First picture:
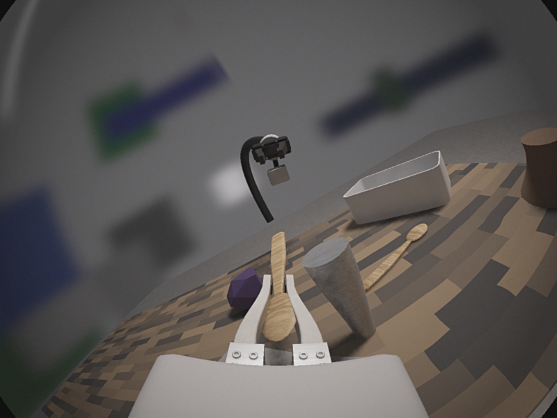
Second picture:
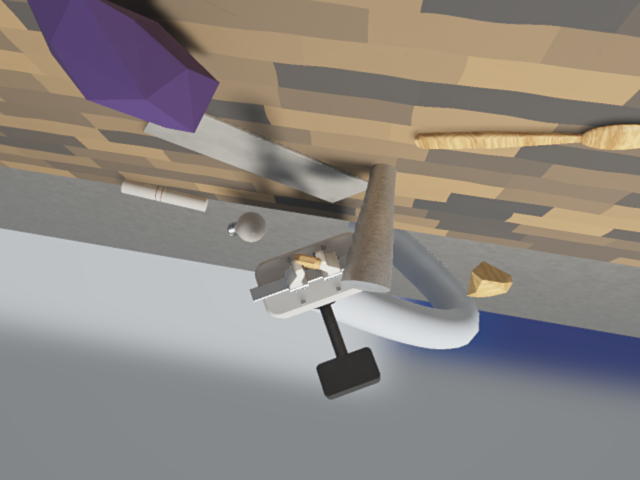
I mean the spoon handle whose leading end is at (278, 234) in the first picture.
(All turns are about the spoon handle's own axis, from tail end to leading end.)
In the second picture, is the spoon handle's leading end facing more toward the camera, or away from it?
toward

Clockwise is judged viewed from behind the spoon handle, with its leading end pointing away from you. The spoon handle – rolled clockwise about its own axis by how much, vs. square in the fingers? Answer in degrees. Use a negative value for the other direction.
-32

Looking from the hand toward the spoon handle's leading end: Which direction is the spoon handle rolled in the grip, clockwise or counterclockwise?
counterclockwise

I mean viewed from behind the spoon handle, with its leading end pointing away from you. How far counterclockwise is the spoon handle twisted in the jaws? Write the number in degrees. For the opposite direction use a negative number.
32
